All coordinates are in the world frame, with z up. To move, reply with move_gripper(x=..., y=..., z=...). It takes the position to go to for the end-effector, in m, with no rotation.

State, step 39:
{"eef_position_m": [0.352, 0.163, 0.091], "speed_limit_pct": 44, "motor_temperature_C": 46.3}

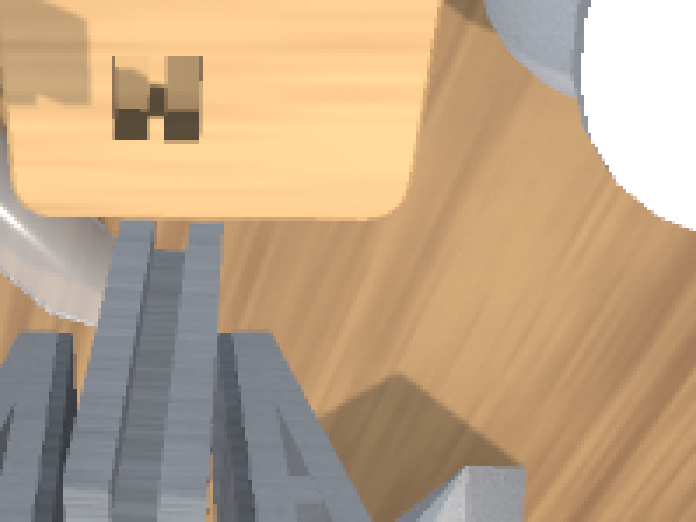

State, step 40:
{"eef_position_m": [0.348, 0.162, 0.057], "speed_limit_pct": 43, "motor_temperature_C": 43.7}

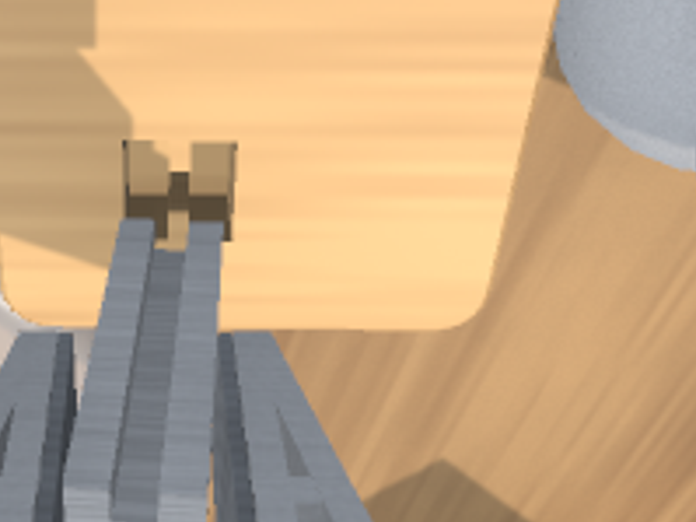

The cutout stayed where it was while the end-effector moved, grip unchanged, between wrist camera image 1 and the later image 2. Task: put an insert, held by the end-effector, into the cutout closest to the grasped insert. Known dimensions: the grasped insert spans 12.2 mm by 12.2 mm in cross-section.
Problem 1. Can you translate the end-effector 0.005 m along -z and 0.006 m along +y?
move_gripper(x=0.348, y=0.168, z=0.052)
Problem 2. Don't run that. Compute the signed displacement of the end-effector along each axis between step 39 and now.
[-0.004, -0.001, -0.034]
